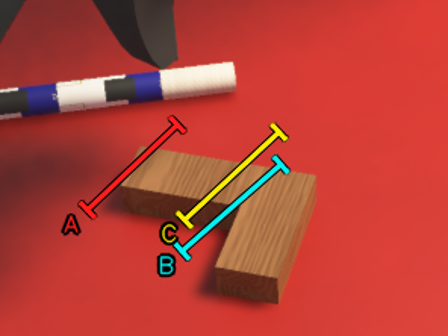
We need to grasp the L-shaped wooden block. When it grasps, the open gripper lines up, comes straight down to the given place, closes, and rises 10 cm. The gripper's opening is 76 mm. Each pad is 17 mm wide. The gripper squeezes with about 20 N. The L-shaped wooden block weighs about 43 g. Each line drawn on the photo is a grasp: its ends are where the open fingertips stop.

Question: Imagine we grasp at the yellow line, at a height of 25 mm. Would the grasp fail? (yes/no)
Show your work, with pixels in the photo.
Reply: Open fingertips: (184, 219) and (278, 132)
Way in: clear.
Between the pads: nothing. They close 7 mm short of it.
Answer: yes
